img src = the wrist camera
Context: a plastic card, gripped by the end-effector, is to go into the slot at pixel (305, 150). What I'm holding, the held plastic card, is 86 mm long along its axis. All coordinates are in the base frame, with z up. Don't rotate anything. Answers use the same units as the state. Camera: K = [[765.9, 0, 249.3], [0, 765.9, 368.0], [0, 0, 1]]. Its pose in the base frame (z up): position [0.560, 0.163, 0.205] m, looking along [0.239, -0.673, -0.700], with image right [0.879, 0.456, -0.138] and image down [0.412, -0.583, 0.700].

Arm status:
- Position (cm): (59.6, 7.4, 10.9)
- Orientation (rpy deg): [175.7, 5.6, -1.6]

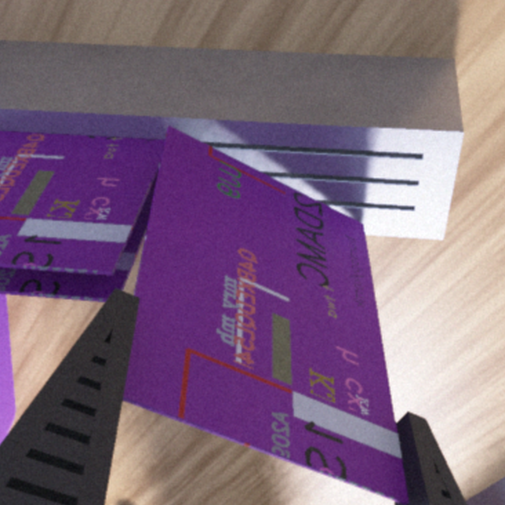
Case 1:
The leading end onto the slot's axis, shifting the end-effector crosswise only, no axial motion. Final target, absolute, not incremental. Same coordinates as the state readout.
(60.0, 8.3, 10.9)

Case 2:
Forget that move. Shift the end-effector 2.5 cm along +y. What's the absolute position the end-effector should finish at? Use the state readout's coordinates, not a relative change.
(59.6, 9.9, 10.9)
